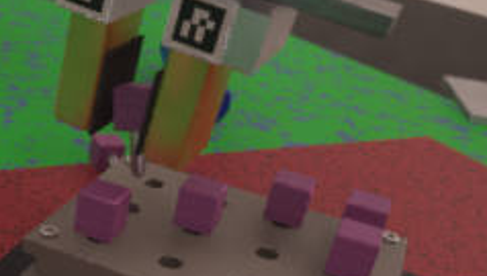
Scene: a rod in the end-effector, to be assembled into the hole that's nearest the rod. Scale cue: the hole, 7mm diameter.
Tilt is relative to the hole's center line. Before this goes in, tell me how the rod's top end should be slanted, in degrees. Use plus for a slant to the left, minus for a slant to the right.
-9°

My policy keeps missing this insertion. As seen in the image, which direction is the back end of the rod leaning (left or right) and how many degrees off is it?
Left, 9 degrees

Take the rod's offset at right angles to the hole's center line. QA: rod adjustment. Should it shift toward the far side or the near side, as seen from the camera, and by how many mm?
Near side, 3.3 mm

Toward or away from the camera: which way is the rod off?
Away from the camera

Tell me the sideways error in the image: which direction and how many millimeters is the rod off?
Right, 1.4 mm

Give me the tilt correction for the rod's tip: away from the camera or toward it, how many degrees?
Away from the camera, 9°
